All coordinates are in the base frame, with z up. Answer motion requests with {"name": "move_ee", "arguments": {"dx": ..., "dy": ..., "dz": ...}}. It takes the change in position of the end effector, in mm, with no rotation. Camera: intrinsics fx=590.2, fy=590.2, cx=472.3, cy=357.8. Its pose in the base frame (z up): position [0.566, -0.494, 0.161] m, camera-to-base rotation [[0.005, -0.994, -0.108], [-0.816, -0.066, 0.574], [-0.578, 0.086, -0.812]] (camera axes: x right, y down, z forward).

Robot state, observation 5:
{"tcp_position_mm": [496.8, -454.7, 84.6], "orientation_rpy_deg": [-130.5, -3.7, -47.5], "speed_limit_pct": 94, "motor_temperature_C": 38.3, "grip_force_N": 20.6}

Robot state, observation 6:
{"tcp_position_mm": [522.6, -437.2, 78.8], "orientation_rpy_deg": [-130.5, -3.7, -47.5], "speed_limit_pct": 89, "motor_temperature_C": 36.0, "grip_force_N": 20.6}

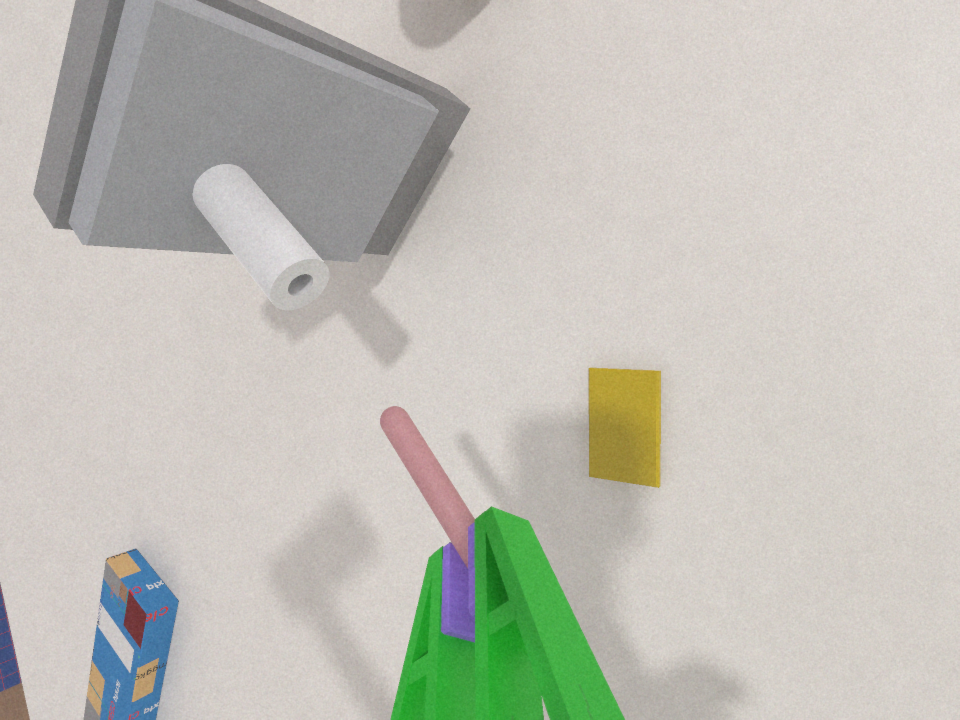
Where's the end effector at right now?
[522.6, -437.2, 78.8]

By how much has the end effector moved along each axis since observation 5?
[25.8, 17.5, -5.8]
